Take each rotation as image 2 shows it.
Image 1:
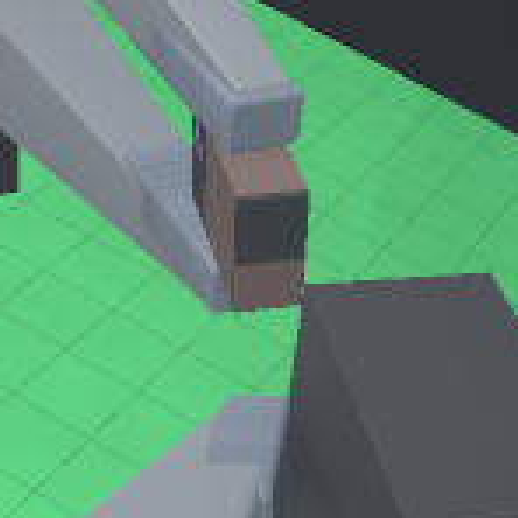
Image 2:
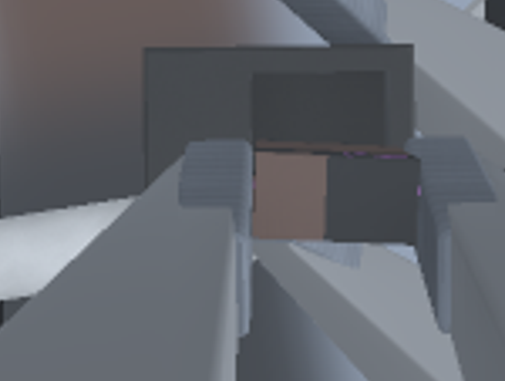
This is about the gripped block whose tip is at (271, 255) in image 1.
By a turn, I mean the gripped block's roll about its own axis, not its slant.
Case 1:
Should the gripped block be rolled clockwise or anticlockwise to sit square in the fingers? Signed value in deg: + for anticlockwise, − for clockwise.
4
